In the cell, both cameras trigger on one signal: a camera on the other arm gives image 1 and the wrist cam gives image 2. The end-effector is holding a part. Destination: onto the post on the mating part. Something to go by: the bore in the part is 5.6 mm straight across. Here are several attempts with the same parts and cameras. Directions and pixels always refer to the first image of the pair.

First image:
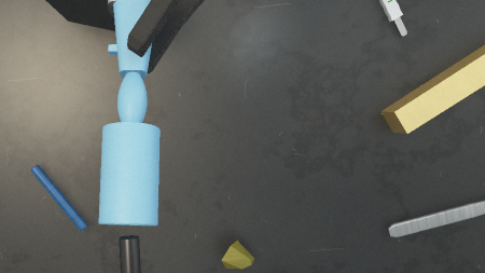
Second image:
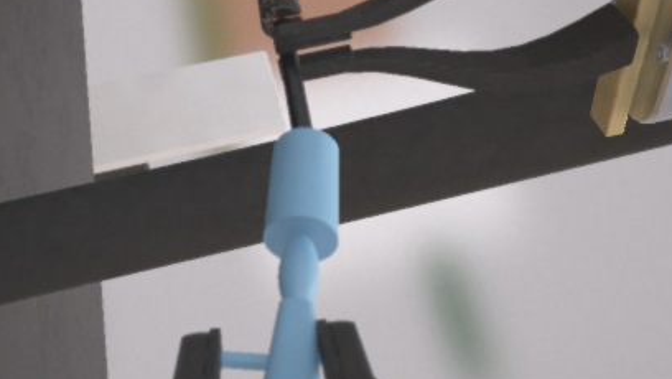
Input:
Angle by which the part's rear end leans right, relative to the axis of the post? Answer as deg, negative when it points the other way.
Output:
5
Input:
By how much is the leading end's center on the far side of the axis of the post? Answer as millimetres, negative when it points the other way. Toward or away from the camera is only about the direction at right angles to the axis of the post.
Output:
0
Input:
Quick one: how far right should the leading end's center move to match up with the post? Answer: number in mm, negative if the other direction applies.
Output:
0
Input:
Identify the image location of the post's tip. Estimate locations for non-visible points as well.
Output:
(129, 237)
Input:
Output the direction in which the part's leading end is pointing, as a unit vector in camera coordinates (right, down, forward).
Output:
[-0.03, 0.99, -0.14]

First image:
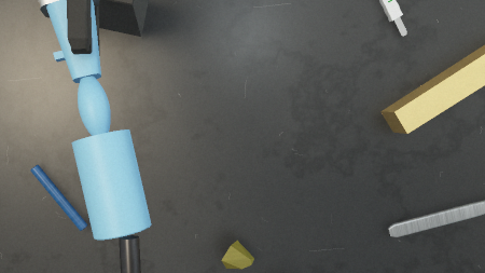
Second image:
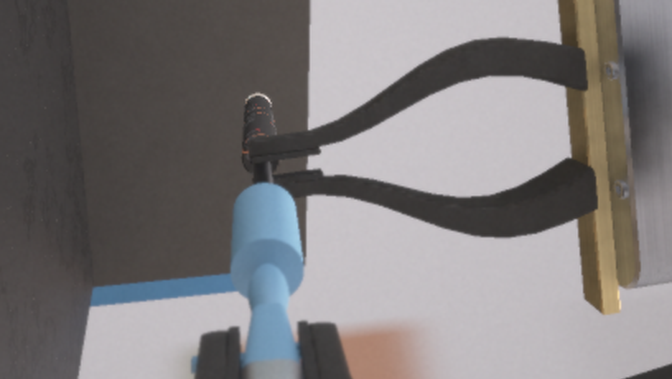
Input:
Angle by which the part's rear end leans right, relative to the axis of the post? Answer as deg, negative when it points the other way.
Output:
-10
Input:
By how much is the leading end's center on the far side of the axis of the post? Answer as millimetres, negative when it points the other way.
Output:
0
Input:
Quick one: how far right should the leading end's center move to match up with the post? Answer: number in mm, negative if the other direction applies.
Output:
1
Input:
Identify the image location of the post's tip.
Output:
(129, 237)
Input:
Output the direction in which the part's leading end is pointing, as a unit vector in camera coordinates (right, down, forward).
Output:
[0.22, 0.97, 0.02]

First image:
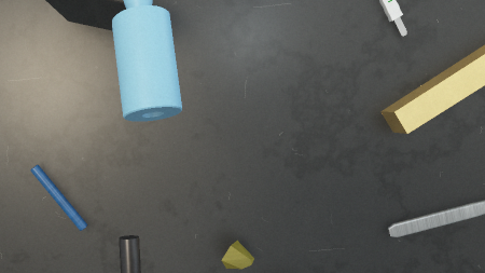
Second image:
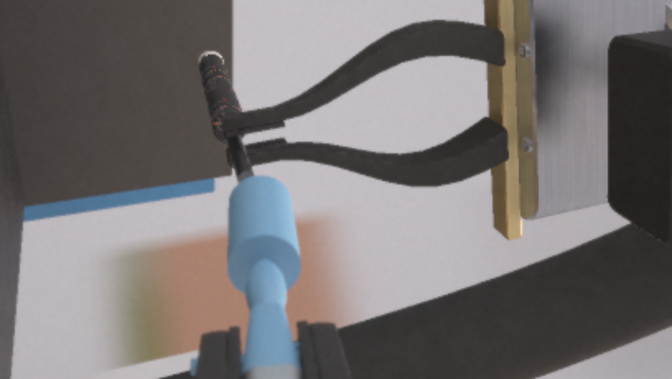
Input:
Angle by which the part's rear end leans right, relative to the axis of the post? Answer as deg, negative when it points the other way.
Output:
-4
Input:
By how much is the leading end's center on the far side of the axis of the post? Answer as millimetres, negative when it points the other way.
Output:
0
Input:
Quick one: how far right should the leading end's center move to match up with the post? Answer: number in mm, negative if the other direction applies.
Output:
-8
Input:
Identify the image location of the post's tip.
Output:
(129, 237)
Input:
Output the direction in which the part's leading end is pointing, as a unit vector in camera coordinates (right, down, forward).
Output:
[0.12, 0.99, -0.08]
